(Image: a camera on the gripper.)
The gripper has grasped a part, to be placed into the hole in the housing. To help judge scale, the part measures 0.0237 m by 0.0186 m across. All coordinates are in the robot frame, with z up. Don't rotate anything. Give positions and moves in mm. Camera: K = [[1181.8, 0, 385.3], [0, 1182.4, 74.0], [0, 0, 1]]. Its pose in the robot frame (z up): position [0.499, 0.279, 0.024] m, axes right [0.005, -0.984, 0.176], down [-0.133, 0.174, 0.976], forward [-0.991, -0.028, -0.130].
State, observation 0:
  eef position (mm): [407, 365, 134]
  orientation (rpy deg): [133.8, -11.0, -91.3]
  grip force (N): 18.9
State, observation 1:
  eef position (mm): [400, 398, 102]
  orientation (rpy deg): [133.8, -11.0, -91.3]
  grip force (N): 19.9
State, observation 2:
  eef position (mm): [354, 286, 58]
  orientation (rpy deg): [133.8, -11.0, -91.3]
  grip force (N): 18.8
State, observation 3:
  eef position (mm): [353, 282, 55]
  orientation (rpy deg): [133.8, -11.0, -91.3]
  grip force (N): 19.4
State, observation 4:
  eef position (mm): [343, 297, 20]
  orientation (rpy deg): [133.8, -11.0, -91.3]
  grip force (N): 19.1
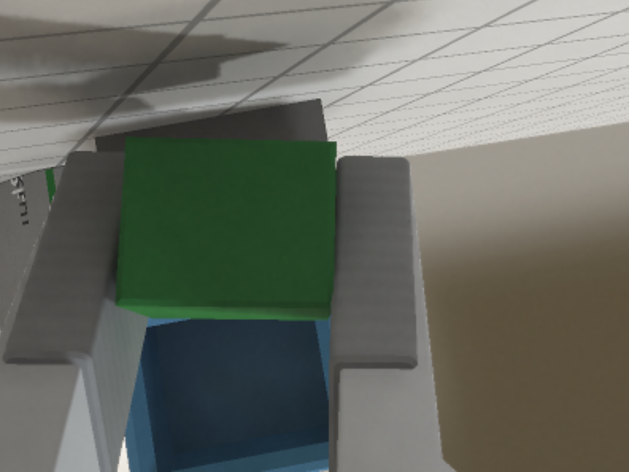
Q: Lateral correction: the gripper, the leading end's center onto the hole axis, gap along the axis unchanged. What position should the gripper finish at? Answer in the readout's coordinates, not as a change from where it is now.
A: [343, 302, 39]

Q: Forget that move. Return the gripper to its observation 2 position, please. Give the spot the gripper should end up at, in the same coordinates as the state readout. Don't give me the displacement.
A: [354, 286, 58]
